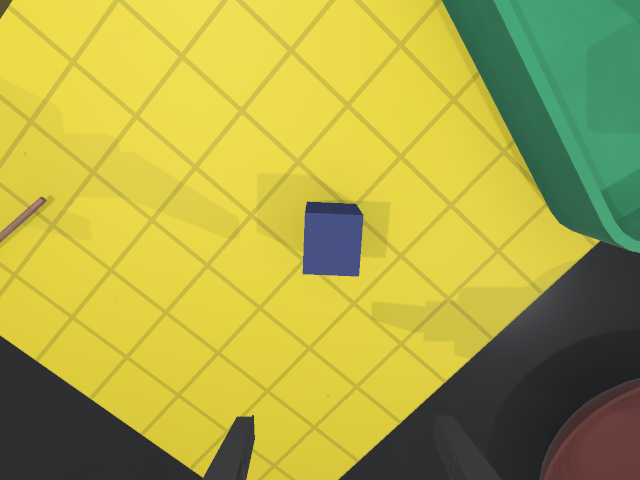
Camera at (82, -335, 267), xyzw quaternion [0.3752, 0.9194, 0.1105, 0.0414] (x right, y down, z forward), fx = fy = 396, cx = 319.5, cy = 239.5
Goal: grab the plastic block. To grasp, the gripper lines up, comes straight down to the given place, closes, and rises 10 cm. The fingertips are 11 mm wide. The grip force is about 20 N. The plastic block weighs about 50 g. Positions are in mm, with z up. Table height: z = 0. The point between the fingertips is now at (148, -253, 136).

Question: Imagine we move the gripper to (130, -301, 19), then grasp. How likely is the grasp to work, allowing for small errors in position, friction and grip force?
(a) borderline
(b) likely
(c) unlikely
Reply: a

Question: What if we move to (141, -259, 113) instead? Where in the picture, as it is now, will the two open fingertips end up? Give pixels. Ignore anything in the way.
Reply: (262, 372) and (421, 371)

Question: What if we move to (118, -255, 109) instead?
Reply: (307, 339) and (465, 338)

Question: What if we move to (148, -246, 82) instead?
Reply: (280, 363) and (413, 362)

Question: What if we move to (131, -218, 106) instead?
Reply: (344, 404) and (491, 403)

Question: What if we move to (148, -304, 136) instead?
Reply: (151, 340) and (342, 339)
